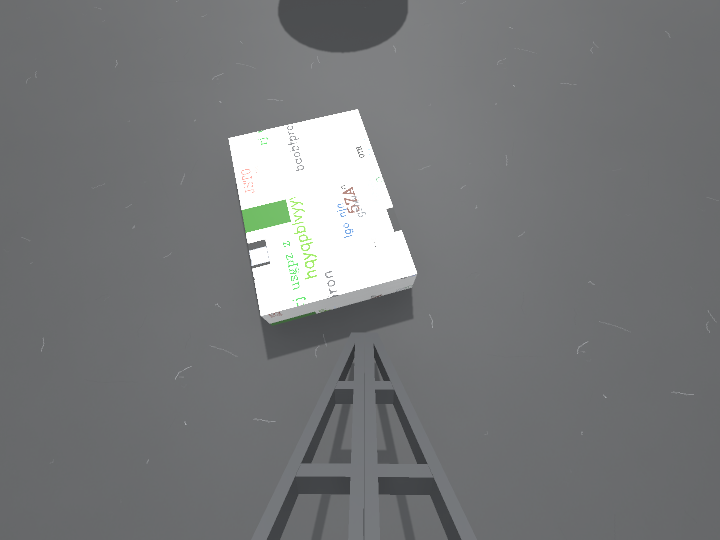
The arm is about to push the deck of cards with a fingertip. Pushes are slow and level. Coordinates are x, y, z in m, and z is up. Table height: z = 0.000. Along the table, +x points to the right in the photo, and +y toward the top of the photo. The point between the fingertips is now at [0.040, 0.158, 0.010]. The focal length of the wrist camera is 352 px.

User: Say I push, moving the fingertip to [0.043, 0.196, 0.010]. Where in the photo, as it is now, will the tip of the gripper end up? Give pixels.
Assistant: [371, 247]

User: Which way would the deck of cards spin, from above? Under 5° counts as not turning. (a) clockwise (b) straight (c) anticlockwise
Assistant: c

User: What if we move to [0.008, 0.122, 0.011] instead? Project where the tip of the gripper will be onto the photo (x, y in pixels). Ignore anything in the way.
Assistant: [268, 446]

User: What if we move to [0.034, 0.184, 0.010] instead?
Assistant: [347, 273]
